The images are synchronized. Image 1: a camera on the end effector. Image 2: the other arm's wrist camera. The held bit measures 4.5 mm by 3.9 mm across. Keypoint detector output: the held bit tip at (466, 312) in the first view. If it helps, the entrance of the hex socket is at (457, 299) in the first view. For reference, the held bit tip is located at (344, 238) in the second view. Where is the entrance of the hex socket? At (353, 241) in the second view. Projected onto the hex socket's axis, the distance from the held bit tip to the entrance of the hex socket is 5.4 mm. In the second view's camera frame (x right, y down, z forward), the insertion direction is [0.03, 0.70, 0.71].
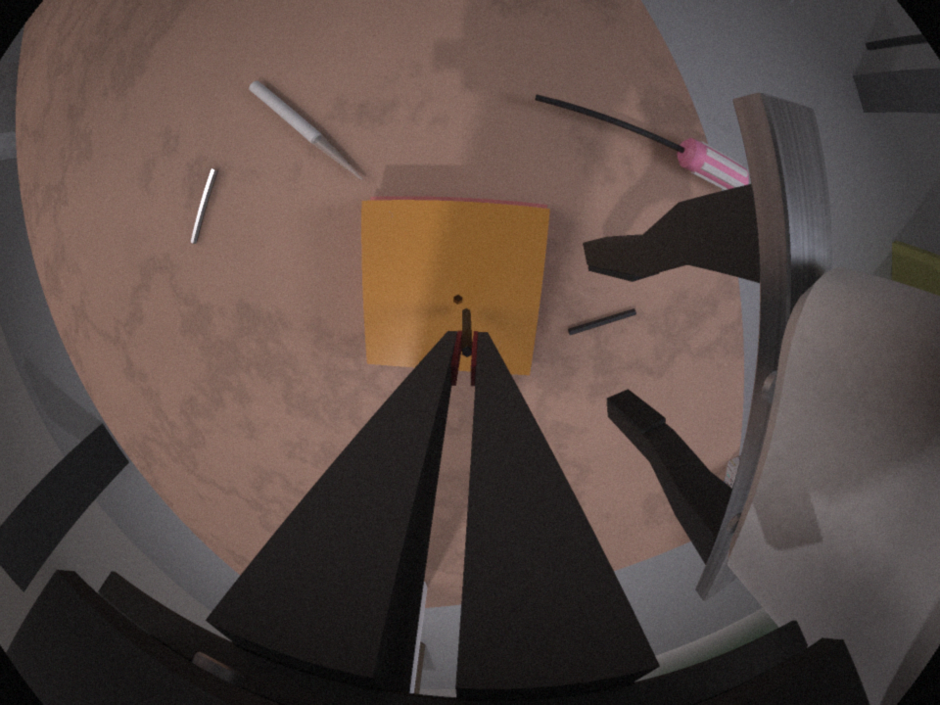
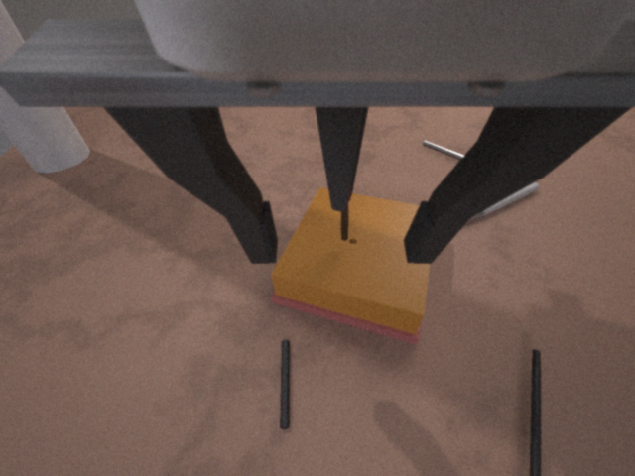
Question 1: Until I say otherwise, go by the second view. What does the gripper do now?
Tilt the held bit's rear end 3° away from the camera, pivoting on its tip. Twist it 2° clockwise, as seen from its rear end. Shift the held bit 5.3 mm right and 3.5 mm away from the camera. Then slide it straight in.
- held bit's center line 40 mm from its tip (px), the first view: (467, 348)
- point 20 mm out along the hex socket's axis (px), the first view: (454, 312)
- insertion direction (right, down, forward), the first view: [0.04, -0.41, 0.91]
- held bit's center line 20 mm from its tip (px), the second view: (344, 214)
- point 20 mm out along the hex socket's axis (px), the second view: (355, 217)
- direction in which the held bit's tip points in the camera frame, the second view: [0.07, 0.67, 0.74]
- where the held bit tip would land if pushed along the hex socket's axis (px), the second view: (344, 244)
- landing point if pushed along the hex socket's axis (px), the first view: (466, 308)
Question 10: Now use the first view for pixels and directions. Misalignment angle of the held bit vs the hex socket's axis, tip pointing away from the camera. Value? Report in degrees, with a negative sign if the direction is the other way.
-1
